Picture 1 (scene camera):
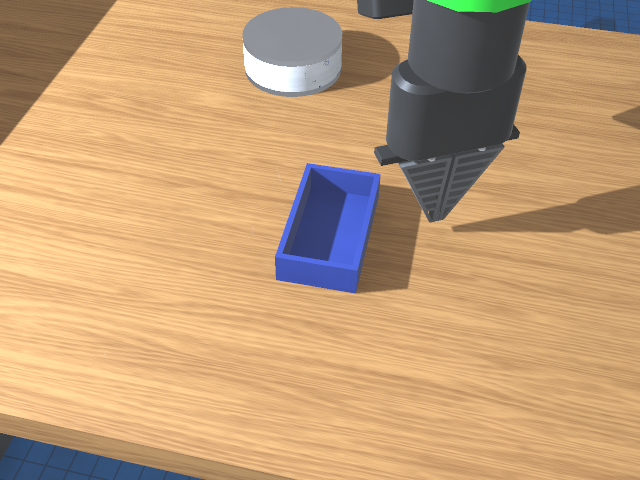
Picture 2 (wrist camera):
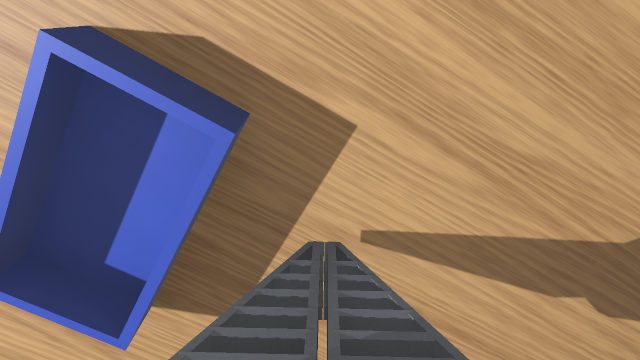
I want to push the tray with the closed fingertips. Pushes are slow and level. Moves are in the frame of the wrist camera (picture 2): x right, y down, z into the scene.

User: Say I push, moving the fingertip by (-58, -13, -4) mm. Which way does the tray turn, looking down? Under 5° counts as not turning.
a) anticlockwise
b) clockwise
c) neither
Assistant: c

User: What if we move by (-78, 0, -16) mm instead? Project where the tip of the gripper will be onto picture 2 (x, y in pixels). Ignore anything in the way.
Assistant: (69, 256)

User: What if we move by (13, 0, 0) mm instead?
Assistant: (361, 247)

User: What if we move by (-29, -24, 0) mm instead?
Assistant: (241, 178)
